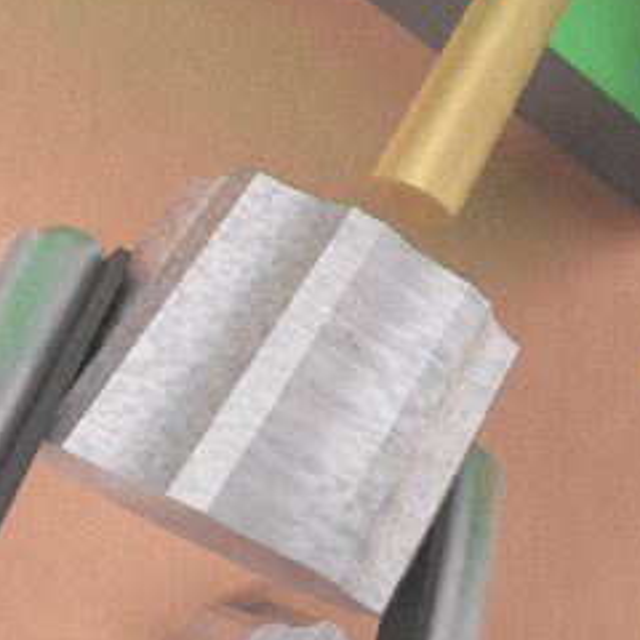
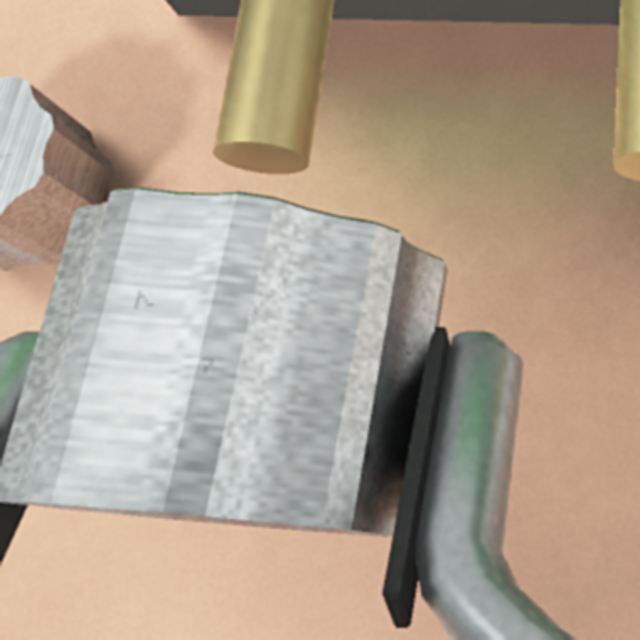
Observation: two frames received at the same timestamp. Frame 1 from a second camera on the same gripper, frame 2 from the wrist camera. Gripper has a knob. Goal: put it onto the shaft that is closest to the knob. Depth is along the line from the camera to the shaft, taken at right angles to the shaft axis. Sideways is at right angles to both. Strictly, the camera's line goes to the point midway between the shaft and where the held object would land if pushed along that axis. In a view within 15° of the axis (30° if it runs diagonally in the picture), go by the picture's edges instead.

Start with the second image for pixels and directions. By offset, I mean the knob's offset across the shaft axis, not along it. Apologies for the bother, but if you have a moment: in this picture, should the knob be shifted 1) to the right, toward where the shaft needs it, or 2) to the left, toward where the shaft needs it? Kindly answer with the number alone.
2

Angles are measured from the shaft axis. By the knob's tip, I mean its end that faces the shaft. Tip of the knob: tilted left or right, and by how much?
Right by 3°

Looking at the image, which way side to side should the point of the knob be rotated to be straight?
Left

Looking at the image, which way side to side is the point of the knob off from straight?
Right

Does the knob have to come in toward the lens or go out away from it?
in
